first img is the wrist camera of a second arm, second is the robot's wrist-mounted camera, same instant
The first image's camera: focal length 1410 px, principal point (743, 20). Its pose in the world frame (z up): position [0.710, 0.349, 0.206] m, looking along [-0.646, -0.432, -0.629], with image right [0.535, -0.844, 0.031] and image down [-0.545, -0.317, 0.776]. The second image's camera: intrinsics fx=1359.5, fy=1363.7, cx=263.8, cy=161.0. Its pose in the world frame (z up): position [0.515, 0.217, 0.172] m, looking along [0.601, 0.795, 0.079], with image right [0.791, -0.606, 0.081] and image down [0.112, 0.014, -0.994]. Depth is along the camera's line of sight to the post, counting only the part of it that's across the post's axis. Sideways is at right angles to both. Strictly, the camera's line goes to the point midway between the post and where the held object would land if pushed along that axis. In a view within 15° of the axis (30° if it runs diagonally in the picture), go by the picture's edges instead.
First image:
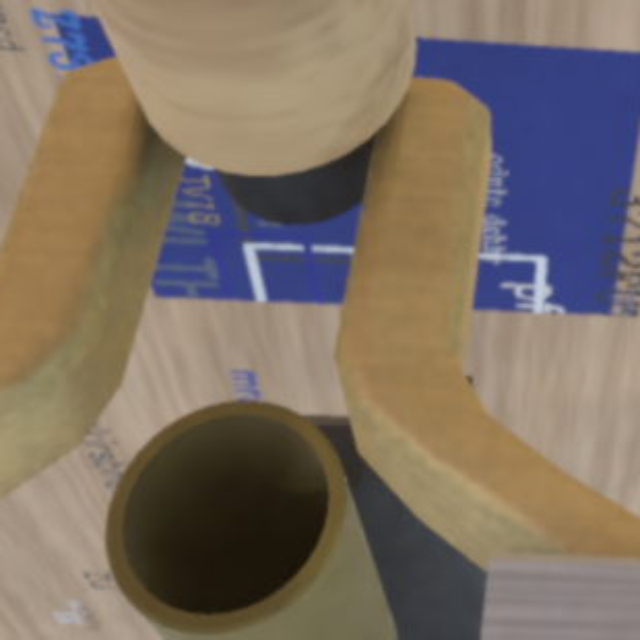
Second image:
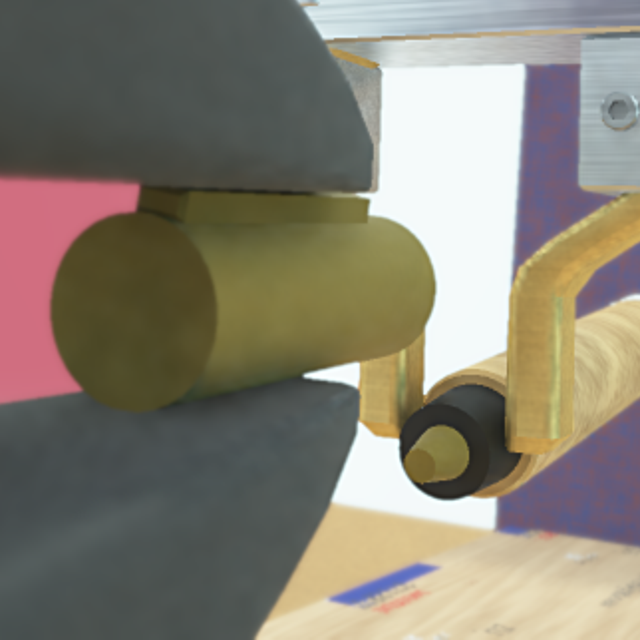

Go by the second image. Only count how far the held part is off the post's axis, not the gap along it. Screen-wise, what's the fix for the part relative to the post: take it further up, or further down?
Take it further down on the screen.
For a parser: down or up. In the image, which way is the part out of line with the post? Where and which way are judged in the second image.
up
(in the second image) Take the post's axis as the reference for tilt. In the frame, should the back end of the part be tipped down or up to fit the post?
down
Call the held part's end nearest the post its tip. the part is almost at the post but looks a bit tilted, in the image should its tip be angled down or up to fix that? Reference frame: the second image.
its tip should be angled up.
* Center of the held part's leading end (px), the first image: (227, 510)
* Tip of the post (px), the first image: (320, 197)
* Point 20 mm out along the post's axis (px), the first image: (351, 302)
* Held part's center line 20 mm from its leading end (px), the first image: (271, 585)
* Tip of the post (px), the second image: (419, 466)
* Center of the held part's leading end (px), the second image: (370, 285)
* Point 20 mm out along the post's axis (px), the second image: (346, 507)
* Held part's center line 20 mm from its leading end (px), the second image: (288, 294)
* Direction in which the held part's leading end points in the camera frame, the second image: [0.46, 0.04, 0.89]
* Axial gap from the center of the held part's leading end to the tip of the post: 6 mm
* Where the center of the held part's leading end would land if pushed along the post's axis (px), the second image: (392, 281)
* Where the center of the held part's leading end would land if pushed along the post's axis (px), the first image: (209, 486)
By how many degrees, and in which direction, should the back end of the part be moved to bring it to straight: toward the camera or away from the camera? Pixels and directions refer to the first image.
2°, away from the camera
